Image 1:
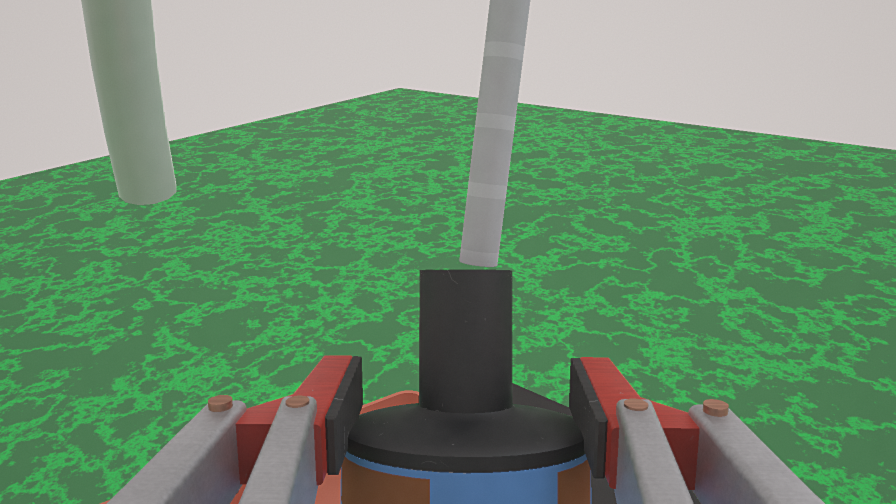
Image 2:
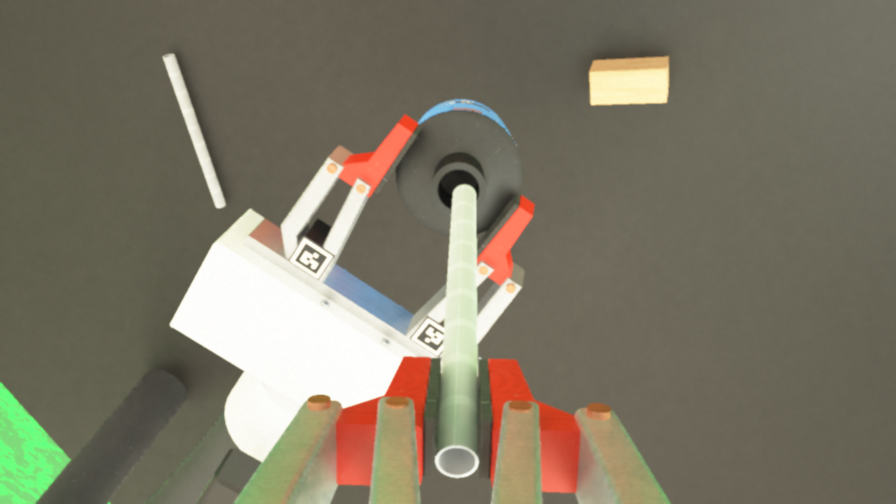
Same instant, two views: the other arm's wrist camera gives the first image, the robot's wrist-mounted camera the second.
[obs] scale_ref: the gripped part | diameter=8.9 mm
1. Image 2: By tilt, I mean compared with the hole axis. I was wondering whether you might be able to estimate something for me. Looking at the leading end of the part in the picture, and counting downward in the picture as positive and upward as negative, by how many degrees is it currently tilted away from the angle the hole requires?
-12°
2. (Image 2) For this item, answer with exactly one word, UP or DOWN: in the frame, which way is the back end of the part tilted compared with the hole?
DOWN
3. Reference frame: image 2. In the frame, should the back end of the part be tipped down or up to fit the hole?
up
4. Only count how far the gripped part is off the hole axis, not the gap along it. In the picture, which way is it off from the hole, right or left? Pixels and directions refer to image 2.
right
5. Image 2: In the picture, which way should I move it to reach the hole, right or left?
left
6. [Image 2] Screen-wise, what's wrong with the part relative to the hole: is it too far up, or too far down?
It's too far down on the screen.
